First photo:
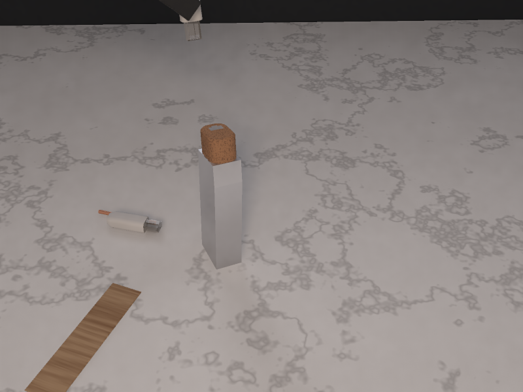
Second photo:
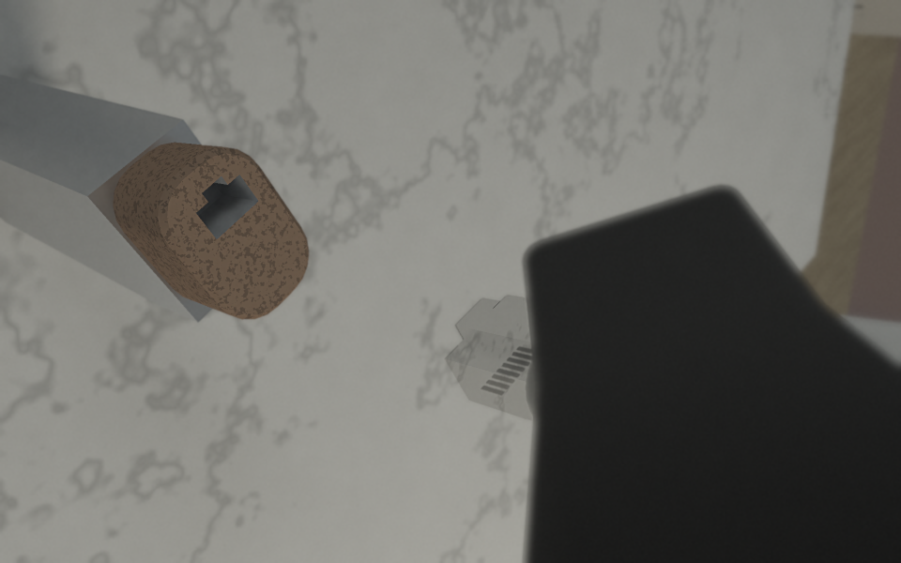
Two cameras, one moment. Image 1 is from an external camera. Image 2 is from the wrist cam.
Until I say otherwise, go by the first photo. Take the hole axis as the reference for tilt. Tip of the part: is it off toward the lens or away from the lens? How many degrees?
Toward the lens, 6°
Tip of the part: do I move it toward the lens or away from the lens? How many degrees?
Away from the lens, 6°
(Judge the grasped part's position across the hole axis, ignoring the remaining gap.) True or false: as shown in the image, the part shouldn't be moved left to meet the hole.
True
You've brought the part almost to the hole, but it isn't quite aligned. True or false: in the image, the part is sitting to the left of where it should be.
True
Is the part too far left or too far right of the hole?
left
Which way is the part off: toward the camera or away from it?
Toward the camera, 4.0 mm.
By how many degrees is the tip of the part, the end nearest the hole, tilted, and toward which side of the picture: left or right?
3° to the right
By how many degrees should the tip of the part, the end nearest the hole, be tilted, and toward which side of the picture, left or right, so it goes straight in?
3° to the left
